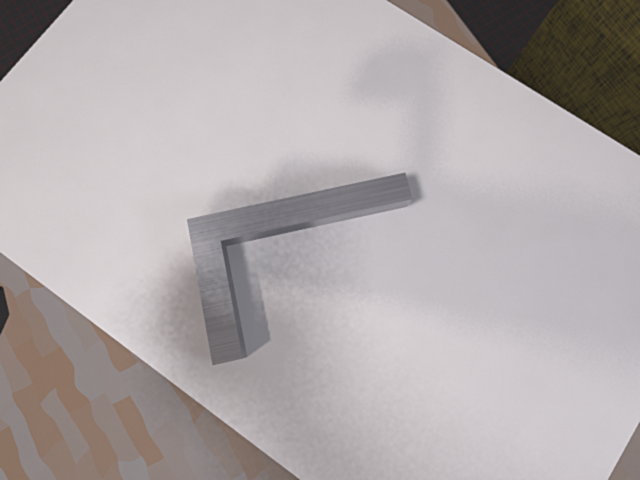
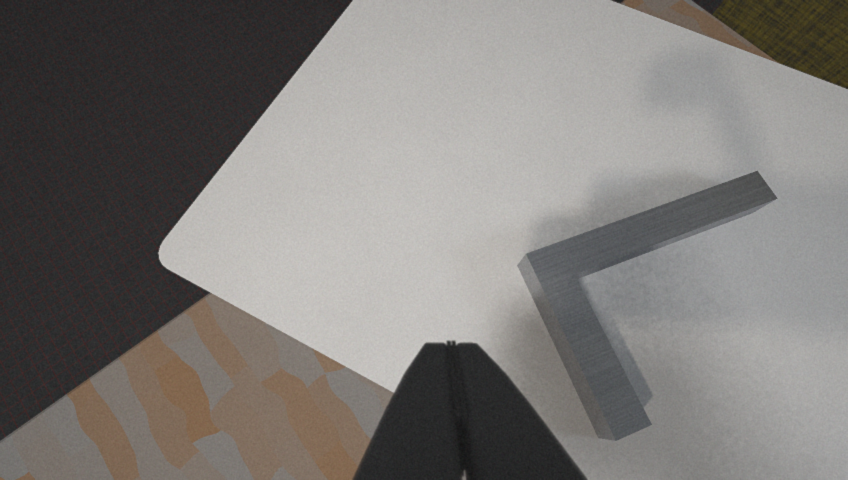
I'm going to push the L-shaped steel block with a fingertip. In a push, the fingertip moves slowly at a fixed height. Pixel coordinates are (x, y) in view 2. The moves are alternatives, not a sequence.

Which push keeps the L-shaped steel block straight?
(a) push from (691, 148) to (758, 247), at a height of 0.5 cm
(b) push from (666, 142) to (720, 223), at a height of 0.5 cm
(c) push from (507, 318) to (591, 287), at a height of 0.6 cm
(c)

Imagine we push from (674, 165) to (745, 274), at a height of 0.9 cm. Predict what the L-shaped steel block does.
It slides, and turns clockwise by about 40° (seen from above).

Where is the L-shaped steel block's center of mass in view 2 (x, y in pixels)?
(627, 270)

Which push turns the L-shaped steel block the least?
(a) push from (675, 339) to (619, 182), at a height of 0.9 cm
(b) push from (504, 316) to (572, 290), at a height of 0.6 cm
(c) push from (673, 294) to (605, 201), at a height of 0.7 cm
(b)

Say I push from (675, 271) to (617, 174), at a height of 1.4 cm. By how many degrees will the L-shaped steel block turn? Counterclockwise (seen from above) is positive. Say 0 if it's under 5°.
26

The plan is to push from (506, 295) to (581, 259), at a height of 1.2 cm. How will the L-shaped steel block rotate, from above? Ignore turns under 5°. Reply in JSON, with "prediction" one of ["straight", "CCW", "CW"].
{"prediction": "CW"}

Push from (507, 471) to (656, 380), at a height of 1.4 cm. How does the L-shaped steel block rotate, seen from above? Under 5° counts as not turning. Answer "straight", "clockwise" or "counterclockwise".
counterclockwise
